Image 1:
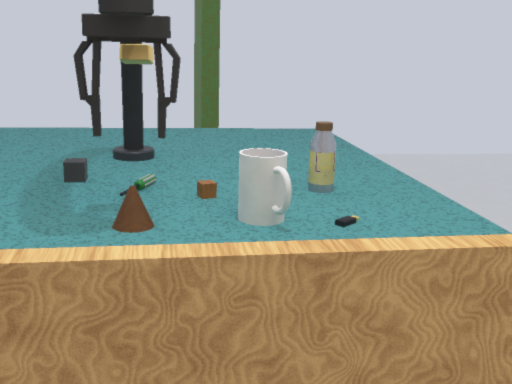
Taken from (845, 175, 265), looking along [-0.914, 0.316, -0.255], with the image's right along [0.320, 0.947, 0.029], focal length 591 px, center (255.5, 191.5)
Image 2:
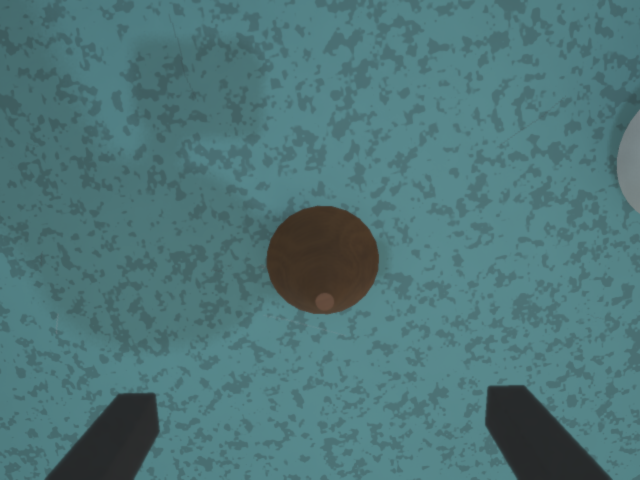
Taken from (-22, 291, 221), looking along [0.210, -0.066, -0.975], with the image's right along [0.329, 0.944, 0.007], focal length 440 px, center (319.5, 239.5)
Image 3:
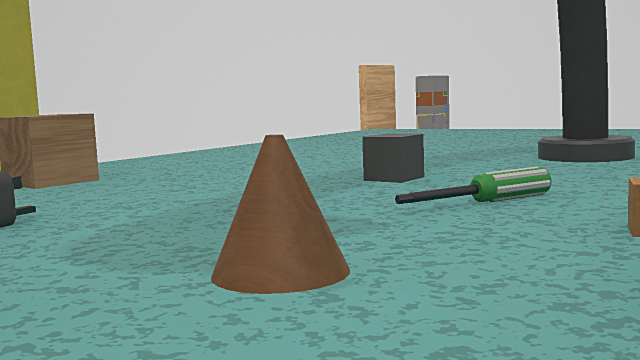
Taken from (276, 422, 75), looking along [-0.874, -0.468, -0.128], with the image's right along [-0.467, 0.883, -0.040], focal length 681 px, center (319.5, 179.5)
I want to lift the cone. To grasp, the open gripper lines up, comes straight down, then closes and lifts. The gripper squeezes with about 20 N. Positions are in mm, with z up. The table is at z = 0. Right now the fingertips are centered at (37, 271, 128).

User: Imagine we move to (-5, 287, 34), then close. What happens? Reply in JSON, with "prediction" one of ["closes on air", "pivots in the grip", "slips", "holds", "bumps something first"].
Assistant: {"prediction": "closes on air"}
